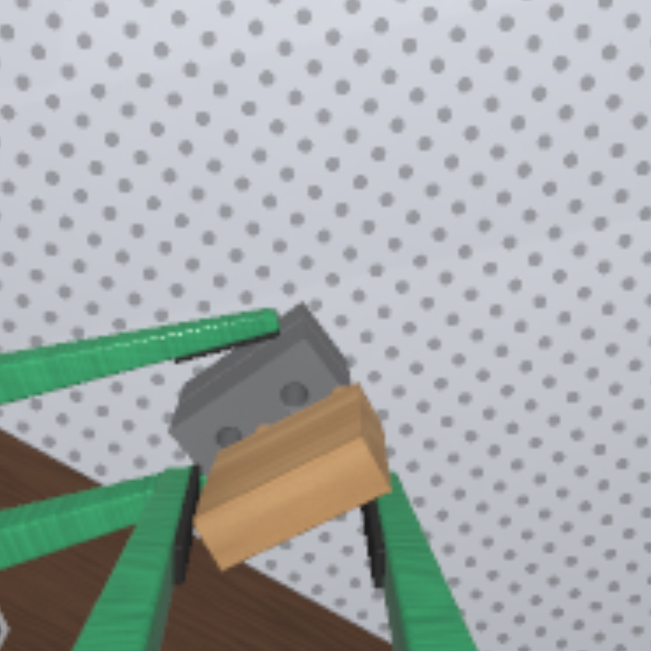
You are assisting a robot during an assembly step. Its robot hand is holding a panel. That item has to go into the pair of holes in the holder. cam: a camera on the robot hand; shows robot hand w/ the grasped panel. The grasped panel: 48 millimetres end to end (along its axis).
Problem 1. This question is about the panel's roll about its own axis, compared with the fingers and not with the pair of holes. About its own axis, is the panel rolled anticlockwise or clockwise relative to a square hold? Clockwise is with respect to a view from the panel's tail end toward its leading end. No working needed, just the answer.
anticlockwise
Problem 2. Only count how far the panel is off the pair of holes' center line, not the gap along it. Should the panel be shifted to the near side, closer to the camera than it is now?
No
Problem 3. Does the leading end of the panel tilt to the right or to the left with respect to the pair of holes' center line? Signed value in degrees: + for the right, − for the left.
4
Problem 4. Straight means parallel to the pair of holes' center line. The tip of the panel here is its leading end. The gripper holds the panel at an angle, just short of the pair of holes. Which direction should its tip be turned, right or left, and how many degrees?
Left, 4 degrees
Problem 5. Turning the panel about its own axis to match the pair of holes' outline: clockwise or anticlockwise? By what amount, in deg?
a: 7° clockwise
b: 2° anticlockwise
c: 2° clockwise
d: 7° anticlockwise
d
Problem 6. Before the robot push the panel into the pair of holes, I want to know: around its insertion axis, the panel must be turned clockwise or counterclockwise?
Counterclockwise
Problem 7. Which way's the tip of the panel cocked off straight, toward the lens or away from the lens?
Away
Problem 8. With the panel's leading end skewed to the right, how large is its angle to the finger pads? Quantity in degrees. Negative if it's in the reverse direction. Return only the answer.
4
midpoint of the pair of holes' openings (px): (261,419)
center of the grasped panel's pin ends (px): (303,416)
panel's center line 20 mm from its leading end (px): (298,447)
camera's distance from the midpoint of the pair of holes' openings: 20.0 cm
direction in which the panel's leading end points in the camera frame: [0.06, -0.26, 0.96]
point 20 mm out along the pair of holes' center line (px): (258,456)
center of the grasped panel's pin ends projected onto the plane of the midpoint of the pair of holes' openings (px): (302,397)
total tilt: 6°
